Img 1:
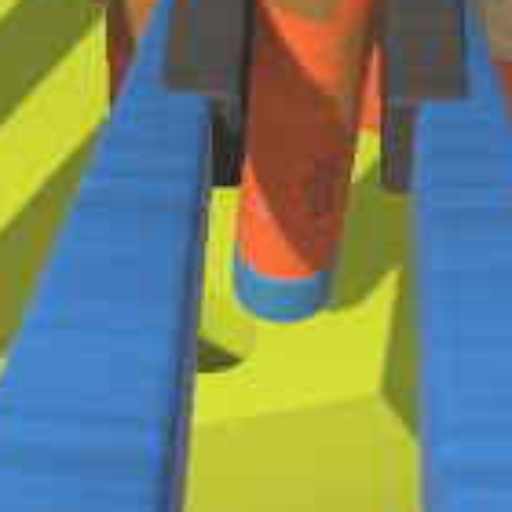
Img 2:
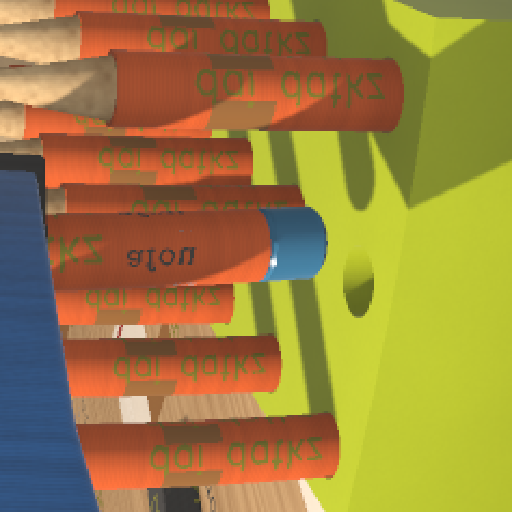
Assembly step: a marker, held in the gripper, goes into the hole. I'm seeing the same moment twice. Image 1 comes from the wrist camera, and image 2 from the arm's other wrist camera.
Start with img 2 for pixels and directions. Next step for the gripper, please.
Tilt the marker's back end 2 deg toward the top of the picture and 6 deg away from the viewer, pivoting on its leading end. Shift the marker 6.6 mm toward the bottom of the picture and 5.2 mm away from the viewer. Then push it straight in.
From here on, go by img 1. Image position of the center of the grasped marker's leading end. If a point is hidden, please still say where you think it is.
(282, 284)
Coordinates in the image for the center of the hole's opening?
(205, 331)
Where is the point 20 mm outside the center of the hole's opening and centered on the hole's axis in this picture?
(206, 224)
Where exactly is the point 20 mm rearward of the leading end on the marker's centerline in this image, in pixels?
(294, 184)
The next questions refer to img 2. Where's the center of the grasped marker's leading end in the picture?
(313, 241)
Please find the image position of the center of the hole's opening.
(358, 281)
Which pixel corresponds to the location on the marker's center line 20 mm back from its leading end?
(193, 248)
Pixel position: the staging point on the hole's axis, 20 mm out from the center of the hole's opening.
(240, 285)
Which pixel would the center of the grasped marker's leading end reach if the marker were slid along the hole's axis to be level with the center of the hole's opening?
(371, 240)
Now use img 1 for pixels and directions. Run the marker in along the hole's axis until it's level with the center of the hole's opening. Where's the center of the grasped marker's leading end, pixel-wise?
(279, 335)
